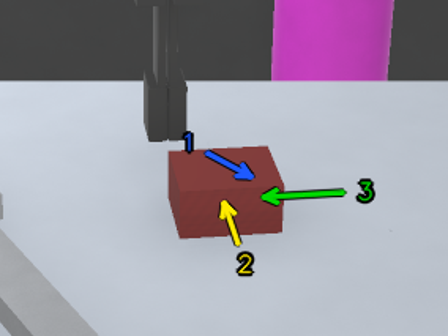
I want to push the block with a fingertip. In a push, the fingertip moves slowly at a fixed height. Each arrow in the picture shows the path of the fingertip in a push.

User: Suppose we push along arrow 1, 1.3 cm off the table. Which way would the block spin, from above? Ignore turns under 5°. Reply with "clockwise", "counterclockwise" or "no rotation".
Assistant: clockwise
